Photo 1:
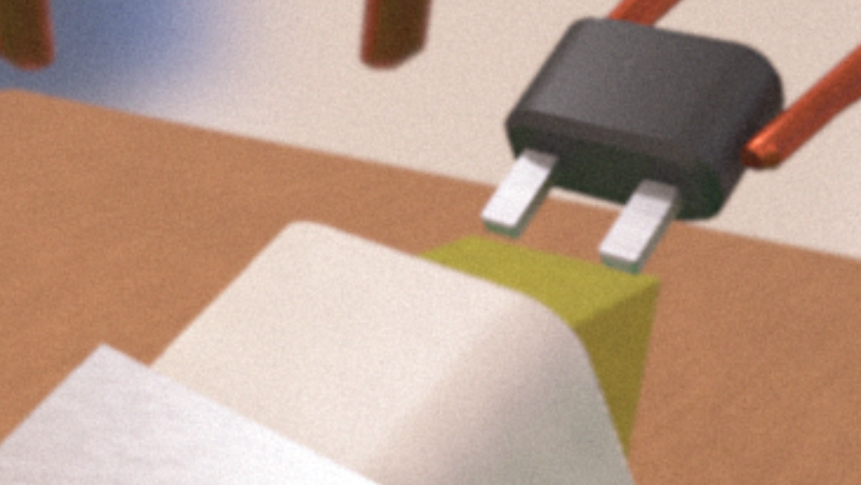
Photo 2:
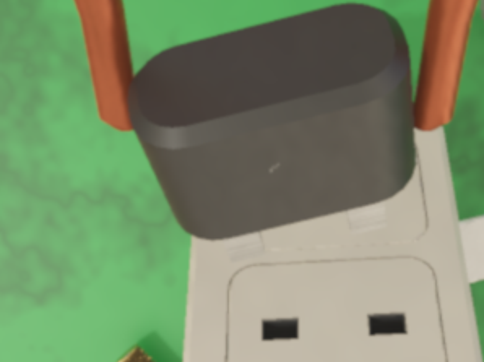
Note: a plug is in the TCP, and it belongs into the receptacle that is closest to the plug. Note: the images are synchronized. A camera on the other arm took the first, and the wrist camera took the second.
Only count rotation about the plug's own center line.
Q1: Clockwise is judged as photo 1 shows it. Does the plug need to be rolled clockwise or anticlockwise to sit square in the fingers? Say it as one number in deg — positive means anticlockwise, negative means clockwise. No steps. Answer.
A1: 9
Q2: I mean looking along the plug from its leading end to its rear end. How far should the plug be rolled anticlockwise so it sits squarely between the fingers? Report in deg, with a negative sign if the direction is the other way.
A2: 9
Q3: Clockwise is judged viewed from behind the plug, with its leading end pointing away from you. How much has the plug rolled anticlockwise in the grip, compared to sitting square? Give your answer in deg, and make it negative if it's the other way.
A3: 9
